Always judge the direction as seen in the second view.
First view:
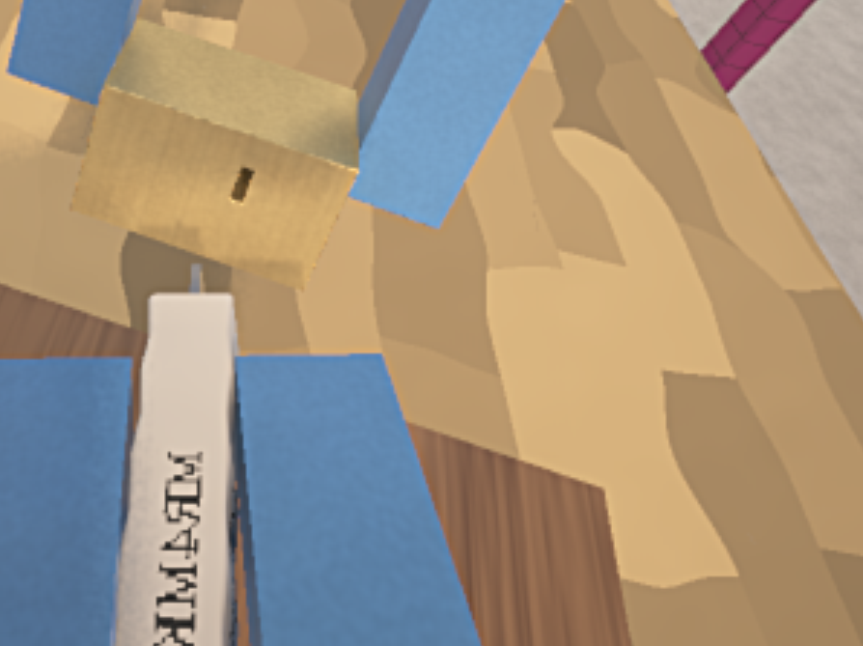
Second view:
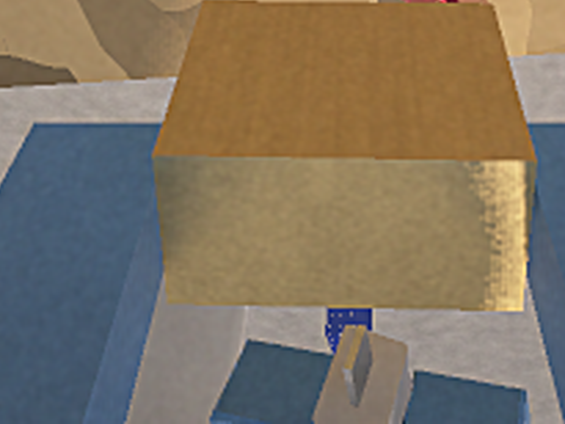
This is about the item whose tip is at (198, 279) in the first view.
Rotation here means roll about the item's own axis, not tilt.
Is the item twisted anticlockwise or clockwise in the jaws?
Clockwise
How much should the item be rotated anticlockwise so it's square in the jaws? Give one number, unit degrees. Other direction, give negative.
6
